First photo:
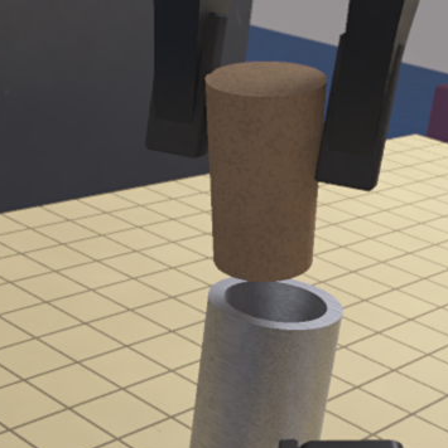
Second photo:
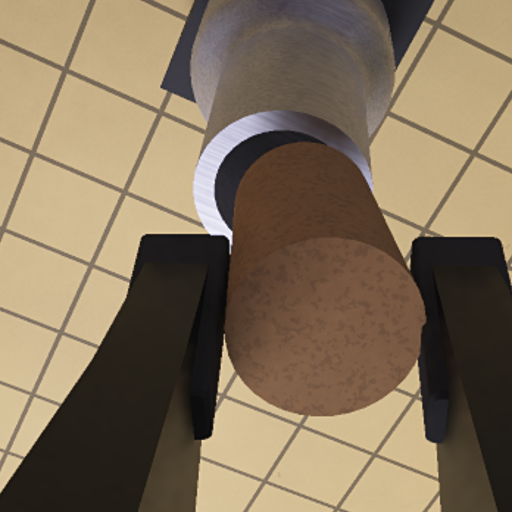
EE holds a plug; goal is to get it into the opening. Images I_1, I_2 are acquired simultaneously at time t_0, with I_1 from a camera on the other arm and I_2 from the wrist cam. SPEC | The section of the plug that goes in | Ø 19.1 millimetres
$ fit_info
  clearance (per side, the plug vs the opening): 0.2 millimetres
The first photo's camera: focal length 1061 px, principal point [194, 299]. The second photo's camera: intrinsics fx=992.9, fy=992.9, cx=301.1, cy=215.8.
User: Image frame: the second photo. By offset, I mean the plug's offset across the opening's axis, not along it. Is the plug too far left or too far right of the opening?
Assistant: right
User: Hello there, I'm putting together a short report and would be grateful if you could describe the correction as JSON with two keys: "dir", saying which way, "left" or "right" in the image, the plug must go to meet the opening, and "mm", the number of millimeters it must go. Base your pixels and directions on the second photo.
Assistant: {"dir": "left", "mm": 3}
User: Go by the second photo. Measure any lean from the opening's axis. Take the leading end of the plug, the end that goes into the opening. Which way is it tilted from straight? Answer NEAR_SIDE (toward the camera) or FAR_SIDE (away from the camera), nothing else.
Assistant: FAR_SIDE
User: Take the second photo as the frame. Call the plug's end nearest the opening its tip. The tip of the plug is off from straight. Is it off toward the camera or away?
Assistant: away
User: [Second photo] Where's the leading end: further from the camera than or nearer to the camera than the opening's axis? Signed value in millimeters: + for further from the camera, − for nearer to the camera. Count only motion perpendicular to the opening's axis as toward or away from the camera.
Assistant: -3
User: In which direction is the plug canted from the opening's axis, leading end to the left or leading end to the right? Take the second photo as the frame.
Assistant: Left
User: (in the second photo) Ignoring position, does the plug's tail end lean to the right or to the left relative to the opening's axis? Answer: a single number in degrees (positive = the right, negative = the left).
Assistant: 5
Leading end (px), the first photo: [262, 259]
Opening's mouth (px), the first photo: [275, 300]
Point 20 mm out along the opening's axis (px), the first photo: [290, 198]
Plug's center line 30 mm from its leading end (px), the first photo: [265, 99]
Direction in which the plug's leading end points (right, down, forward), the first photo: [0.02, 0.88, 0.47]
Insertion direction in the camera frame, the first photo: [-0.11, 0.91, 0.39]
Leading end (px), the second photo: [303, 207]
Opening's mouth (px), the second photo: [283, 193]
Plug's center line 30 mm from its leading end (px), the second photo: [322, 313]
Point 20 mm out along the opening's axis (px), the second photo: [276, 269]
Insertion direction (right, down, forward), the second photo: [0.02, -0.49, 0.87]
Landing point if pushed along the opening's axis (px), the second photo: [304, 178]
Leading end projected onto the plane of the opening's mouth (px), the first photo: [256, 301]
